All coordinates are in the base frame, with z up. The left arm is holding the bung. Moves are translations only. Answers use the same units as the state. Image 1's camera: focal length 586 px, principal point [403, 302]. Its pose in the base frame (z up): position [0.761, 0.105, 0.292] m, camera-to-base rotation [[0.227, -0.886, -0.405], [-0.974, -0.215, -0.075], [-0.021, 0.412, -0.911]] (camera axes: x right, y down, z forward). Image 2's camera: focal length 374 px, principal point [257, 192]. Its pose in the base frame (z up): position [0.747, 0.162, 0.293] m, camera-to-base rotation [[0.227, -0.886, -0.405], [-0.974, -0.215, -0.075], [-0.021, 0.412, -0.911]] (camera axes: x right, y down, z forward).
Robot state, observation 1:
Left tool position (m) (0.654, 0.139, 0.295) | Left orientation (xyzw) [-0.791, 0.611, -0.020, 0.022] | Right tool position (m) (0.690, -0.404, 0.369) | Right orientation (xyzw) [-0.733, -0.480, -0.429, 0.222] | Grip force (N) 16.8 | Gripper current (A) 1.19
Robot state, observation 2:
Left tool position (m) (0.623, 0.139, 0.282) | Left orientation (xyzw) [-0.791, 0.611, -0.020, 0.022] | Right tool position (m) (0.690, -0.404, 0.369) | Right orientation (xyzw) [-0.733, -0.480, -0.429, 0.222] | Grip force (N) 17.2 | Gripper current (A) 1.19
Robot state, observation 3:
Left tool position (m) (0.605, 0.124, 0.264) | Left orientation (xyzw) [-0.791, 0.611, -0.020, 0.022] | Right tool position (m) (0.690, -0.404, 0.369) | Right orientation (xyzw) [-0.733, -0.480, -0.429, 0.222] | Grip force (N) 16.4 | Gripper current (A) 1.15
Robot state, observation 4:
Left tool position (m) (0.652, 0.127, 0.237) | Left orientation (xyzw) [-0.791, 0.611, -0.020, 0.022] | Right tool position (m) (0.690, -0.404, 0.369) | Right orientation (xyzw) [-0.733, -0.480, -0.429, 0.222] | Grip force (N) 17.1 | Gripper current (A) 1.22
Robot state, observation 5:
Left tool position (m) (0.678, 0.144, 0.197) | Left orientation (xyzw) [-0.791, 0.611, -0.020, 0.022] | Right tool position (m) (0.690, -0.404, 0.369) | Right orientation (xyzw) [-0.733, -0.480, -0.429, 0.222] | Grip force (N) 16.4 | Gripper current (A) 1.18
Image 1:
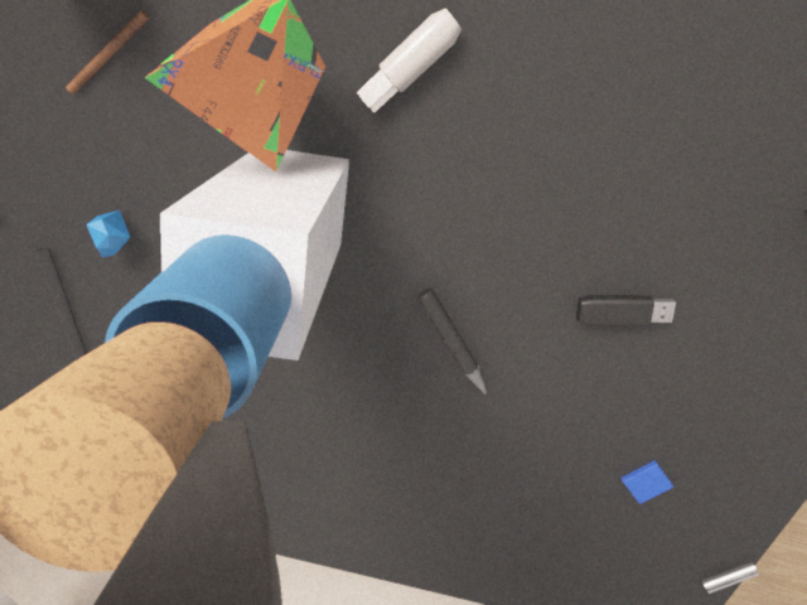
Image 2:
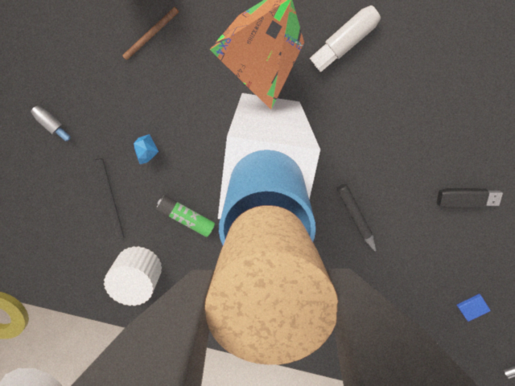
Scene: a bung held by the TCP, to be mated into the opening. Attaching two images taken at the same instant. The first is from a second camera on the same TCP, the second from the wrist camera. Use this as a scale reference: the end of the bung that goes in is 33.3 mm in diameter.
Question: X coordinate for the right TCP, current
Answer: 0.690
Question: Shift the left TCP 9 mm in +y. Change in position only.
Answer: (0.000, 0.009, 0.000)
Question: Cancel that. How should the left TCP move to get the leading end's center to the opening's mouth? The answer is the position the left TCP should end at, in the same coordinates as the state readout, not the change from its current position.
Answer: (0.678, 0.144, 0.188)
